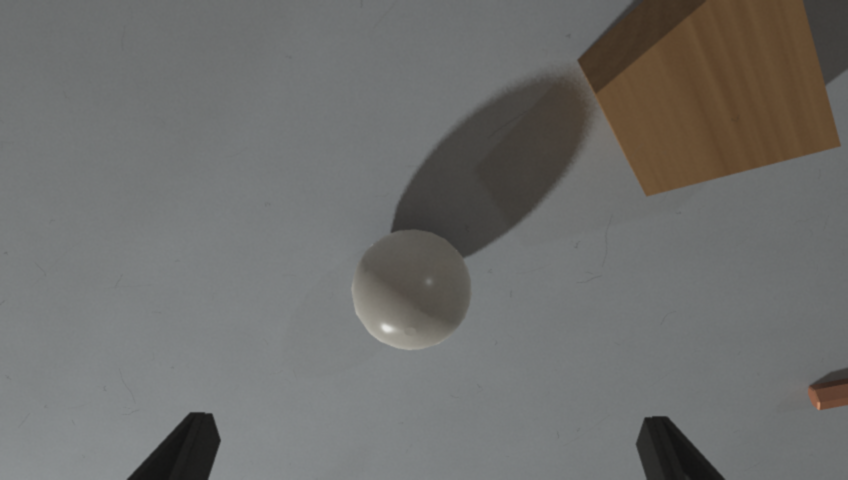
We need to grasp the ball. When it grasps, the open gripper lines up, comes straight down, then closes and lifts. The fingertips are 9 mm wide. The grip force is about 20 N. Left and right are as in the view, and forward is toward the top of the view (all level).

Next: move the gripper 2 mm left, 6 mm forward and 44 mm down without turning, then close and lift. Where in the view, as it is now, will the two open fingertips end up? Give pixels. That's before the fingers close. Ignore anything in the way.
[250, 276] and [589, 278]

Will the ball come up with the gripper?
Yes

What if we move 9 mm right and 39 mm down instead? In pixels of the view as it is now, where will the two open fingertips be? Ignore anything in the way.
[291, 306] and [633, 308]

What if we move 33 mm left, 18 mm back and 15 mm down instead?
[119, 419] and [477, 422]

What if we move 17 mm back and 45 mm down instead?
[272, 334] and [584, 337]
